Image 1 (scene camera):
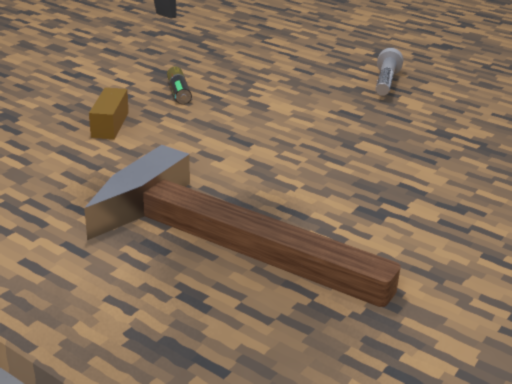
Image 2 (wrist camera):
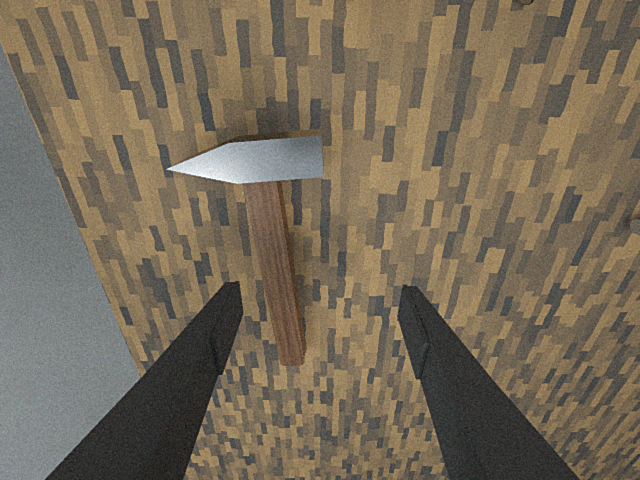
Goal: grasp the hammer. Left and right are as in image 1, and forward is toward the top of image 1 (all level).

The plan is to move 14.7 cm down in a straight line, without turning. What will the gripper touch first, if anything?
The hammer
